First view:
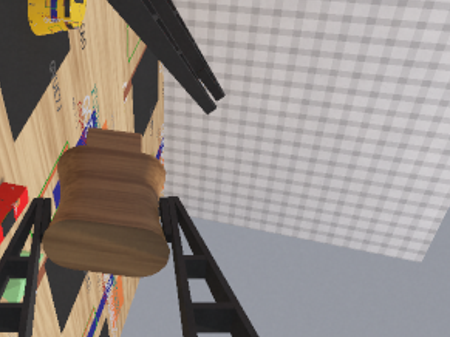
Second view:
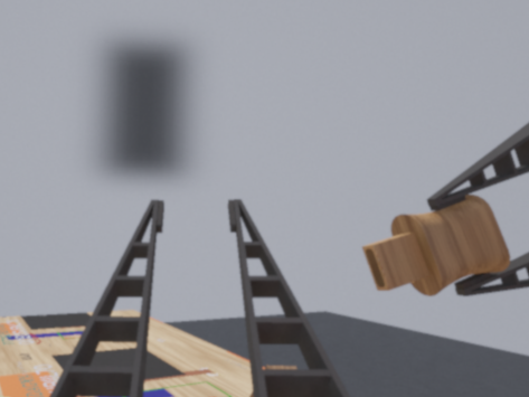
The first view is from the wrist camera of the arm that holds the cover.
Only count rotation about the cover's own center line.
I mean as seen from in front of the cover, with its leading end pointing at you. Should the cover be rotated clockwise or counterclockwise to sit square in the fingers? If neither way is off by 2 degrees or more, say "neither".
clockwise
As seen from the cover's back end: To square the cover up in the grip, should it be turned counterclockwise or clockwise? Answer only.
counterclockwise
